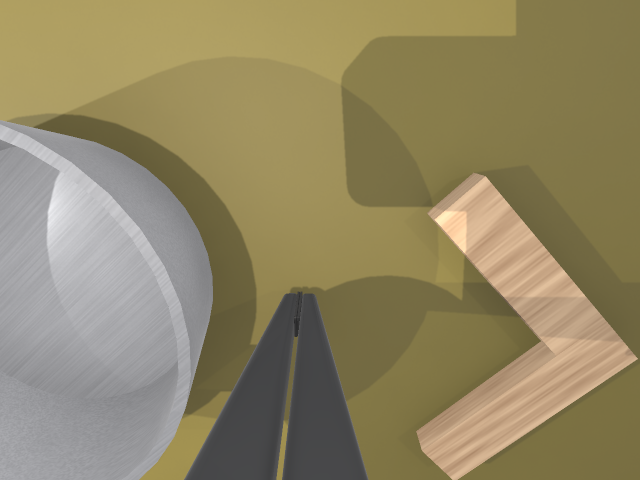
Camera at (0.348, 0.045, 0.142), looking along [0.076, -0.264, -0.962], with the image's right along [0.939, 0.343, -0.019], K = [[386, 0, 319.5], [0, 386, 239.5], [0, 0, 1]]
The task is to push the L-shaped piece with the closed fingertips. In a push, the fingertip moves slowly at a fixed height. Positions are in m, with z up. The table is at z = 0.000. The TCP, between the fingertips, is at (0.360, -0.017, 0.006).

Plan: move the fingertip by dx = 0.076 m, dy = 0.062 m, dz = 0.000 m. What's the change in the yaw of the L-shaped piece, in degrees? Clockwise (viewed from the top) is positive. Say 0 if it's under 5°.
33

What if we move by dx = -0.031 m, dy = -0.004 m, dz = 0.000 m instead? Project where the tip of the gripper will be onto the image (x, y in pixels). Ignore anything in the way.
(220, 282)

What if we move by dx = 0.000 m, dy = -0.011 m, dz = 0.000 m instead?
(291, 324)

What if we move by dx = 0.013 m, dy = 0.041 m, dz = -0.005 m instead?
(370, 212)
